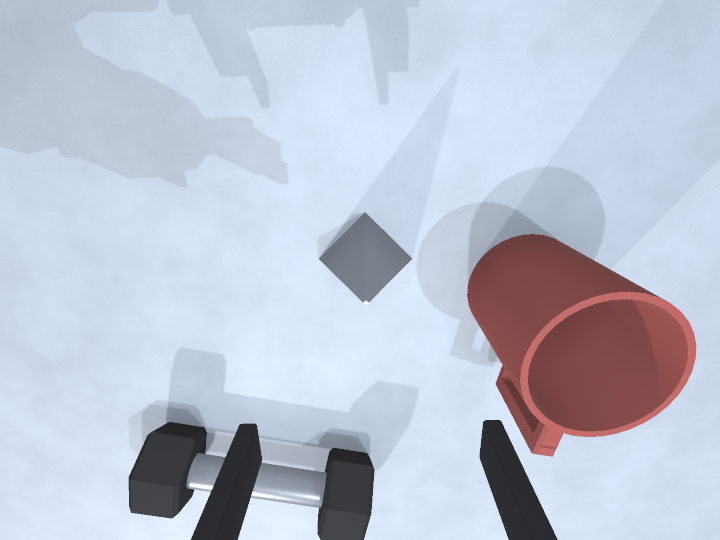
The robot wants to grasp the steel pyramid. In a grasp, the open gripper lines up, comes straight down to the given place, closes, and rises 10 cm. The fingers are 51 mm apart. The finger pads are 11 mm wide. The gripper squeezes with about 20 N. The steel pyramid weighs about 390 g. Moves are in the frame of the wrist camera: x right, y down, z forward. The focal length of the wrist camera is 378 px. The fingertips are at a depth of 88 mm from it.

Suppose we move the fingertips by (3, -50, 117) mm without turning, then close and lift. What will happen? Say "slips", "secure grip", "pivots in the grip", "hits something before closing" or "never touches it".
never touches it
